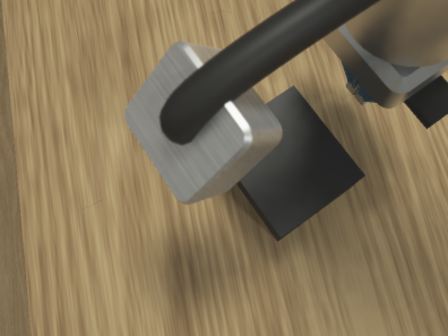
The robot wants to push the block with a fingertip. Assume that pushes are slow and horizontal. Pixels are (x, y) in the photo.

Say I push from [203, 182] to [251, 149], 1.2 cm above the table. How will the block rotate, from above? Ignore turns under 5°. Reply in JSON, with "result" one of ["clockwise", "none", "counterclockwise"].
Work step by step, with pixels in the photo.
In the photo, it goes mostly right.
The center of mass is at [285, 166].
The push's line passes above the center of mass.
Pushing right, above the center of mass, turns it clockwise.
Answer: {"result": "clockwise"}
